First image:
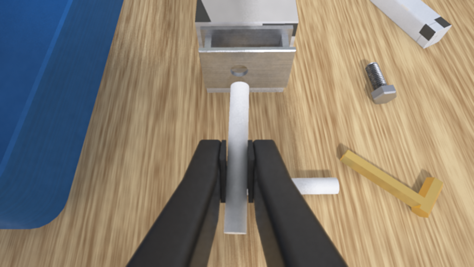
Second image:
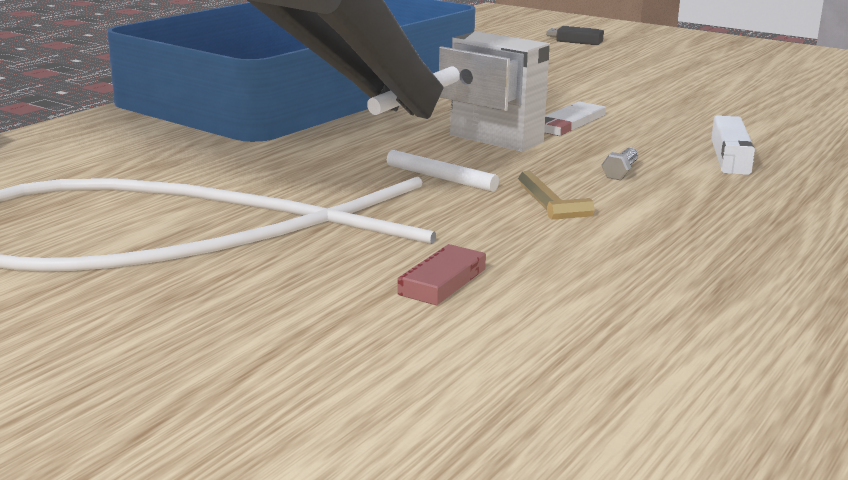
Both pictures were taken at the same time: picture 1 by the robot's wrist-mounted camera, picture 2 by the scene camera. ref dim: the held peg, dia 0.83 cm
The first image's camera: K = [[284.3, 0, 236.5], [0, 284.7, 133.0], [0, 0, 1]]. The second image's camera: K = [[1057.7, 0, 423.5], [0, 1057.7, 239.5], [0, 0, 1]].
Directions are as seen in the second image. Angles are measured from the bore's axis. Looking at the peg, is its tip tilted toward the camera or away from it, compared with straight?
toward
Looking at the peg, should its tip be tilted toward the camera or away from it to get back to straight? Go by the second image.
away
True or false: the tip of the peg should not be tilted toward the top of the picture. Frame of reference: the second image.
True
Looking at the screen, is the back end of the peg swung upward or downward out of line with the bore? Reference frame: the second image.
downward
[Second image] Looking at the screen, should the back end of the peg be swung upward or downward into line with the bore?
upward
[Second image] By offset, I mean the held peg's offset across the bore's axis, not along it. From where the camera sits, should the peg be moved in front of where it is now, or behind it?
behind
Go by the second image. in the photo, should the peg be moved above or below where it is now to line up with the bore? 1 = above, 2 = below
2
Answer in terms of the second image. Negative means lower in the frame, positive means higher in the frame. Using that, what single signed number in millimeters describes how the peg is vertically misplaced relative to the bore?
+3.4 mm
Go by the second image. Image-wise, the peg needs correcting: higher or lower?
Lower
